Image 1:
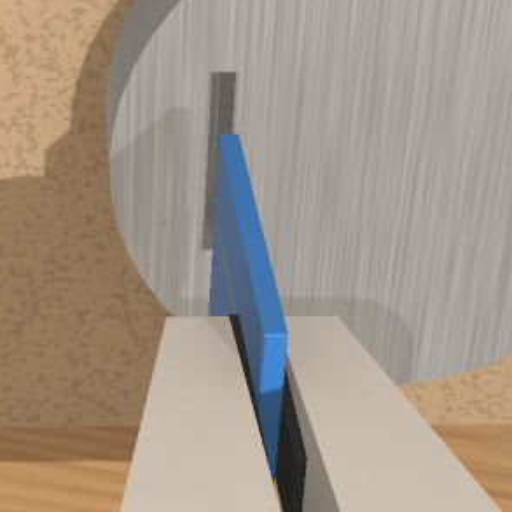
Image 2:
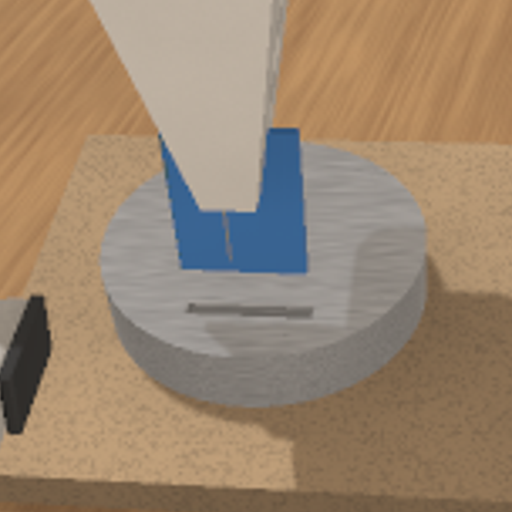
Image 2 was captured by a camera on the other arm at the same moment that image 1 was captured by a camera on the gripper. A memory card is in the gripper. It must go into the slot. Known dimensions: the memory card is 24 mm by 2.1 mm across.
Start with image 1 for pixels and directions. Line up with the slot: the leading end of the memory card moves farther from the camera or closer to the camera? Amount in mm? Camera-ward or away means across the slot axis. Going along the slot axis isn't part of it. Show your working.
Image 1: leading end at (222, 225), slot at (219, 166)
Image 2: leading end at (244, 269), slot at (249, 309)
Let g be the gap along the axis, d the offset away from image 1's camera, and s the offset to the right in image 1
s ≈ -1.0 mm
In image 1 it looks 6.5 mm out along the axis: 0.55 g + 0.84 d = 6.5
In image 2 it looks 7.7 mm out along the axis: 0.72 g - 0.02 d + 0.69 s = 7.7
Solving: g = 11.7 mm, d = 0.1 mm
Final answer: Closer, 0.1 mm

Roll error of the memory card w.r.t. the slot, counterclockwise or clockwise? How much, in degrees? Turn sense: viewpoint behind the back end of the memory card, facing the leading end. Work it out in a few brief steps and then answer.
Across its leading end, its midline runs from (213, 225) to (232, 225)
Matched to the slot, that would run from (213, 225) to (232, 225)
So it's rolled about 0°
Final answer: 0 degrees

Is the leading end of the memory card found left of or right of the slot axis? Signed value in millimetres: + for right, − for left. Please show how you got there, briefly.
Leading end at (222, 225), slot at (219, 166)
Gap along the axis ≈ 11.6 mm
Pushed straight in, it lands at (211, 168)
Its miss has a component of 8.3 px left
Scale that way ≈ 8.45 px/mm
Offset = 8.3 / 8.45 = 1.0 mm
Final answer: -1.0

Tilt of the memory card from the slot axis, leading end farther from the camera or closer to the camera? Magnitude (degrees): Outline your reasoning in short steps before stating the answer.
Leading end at (222, 225)
30 mm back along its center line: (263, 426)
If it were straight, that would be at (263, 422)
The difference has a component of 3.7 px farther from the camera
At about 8.58 px/mm, that's 3.7 / 8.58 = 0.4 mm
Its back end leans asin(0.4 / 30) = 1° that way, so its leading end points closer to the camera
Final answer: Closer, 1 degree
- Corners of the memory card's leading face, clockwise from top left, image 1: (218, 133), (238, 132), (226, 312), (208, 312)
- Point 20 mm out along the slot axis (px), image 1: (241, 269)
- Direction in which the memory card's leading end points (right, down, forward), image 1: [-0.01, -0.43, 0.90]
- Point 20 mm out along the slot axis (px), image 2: (238, 231)
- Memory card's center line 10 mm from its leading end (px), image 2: (239, 228)
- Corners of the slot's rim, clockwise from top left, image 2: (188, 302), (312, 306), (311, 317), (186, 312)
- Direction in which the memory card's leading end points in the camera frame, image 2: [0.03, 0.70, 0.72]
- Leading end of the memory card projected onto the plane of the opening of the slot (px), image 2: (250, 312)

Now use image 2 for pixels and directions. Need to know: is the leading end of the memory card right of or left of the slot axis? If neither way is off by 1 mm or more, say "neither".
neither

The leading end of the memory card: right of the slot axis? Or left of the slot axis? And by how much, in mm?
Right, 0.1 mm
